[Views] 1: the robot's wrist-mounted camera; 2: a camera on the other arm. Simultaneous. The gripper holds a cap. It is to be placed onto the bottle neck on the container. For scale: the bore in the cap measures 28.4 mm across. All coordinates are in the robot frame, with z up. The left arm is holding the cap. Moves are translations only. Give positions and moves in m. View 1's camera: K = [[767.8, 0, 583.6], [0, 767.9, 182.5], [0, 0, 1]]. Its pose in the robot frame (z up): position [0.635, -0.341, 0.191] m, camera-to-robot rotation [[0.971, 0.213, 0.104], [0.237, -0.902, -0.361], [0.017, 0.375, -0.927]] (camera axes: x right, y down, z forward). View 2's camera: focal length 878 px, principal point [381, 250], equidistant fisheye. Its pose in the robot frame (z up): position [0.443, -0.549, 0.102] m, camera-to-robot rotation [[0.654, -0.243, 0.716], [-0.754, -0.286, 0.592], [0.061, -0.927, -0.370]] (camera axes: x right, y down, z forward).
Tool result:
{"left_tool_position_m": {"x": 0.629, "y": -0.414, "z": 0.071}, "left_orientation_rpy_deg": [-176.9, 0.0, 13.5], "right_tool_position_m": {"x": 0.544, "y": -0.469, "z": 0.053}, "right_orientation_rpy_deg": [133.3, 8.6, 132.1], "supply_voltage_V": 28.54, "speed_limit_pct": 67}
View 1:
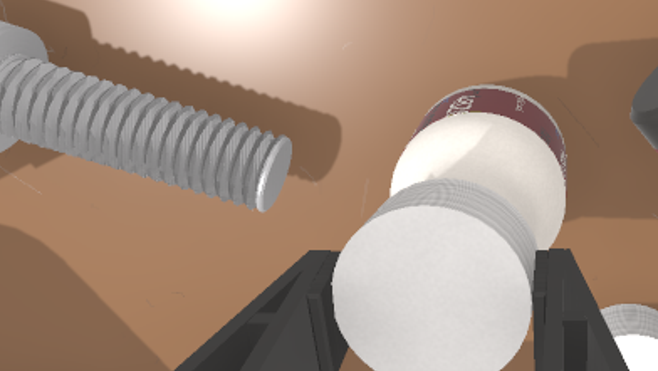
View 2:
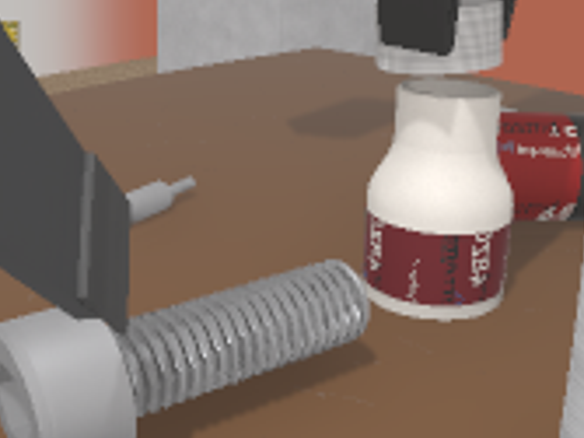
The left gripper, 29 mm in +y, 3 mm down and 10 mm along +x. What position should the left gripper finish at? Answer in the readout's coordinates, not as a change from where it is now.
{"x": 0.639, "y": -0.385, "z": 0.068}

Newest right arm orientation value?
[133.3, 8.6, 132.1]

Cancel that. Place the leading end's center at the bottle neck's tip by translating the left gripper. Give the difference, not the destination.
{"x": 0.002, "y": -0.003, "z": -0.006}
